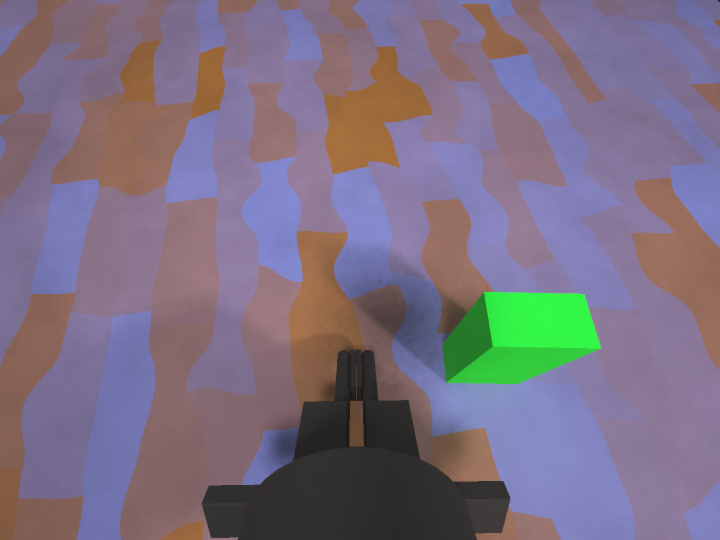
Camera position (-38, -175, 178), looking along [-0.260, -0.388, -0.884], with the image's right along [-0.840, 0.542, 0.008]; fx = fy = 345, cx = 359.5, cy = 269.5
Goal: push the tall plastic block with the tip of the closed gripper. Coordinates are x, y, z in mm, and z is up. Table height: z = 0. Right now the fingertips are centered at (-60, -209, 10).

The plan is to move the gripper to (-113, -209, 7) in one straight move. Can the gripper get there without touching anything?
No

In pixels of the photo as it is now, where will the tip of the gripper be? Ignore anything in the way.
(440, 304)

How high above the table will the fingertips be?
7 mm

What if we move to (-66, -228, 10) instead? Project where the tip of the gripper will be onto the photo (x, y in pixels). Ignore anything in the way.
(346, 319)

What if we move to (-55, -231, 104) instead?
(298, 212)

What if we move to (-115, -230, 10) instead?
(421, 270)
